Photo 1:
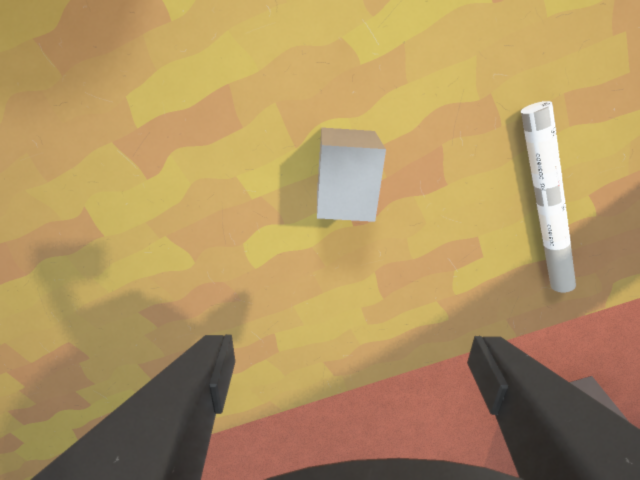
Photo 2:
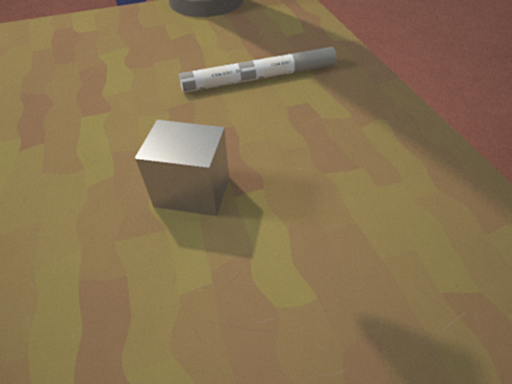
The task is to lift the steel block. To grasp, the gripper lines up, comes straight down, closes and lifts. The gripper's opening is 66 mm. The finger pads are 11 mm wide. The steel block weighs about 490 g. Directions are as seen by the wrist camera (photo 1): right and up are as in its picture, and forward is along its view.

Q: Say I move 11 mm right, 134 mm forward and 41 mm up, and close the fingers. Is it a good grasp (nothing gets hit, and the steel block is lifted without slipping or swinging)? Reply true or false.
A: false

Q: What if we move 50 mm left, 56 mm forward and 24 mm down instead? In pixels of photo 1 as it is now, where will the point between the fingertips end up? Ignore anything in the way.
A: (224, 366)

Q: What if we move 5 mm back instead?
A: (354, 354)

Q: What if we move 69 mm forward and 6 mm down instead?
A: (339, 317)

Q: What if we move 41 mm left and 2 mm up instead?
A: (205, 341)
